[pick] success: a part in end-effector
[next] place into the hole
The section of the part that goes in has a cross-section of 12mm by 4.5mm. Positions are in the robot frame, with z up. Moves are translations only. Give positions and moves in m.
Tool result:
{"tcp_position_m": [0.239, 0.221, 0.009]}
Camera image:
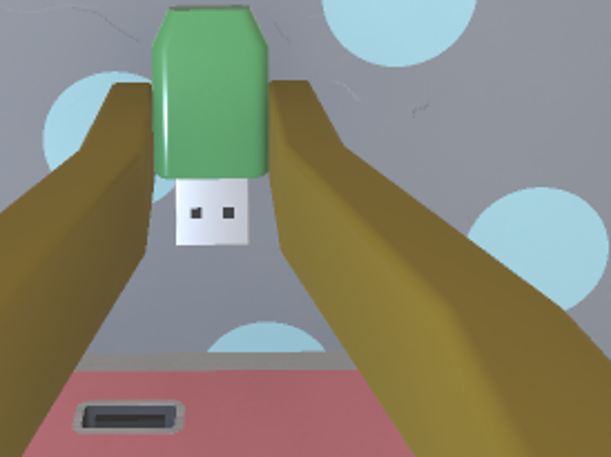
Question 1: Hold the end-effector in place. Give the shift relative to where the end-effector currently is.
[0.000, 0.000, 0.000]
